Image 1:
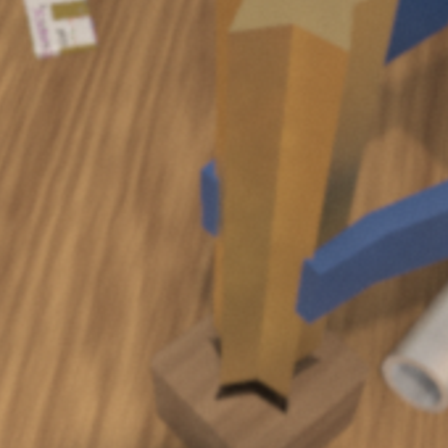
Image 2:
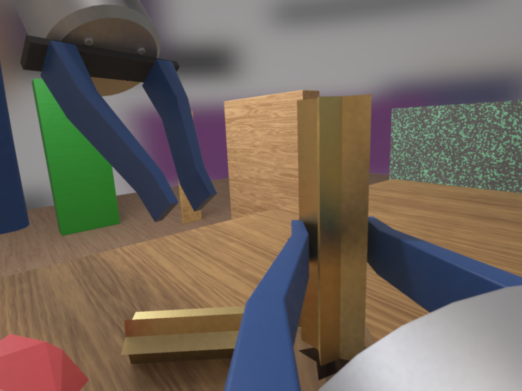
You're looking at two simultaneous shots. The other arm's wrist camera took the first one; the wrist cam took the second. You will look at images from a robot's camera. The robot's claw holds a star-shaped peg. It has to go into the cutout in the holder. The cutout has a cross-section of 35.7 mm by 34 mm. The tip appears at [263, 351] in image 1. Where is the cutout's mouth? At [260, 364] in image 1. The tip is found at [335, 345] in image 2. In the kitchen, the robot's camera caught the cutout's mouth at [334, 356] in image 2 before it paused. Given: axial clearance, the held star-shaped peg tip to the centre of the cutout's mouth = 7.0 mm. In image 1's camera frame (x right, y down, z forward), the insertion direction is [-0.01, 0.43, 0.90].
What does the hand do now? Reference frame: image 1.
It's lined up and straight, so guide it straight in.

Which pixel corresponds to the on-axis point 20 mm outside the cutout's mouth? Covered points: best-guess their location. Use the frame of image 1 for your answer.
[264, 328]

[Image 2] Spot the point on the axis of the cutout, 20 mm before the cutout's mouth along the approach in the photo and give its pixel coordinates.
[334, 321]

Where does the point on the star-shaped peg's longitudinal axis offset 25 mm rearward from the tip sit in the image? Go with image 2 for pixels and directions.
[335, 299]

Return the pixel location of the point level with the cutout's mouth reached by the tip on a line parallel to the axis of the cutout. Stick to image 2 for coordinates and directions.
[335, 357]

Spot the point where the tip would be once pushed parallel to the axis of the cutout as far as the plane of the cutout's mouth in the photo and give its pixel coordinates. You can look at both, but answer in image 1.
[262, 363]
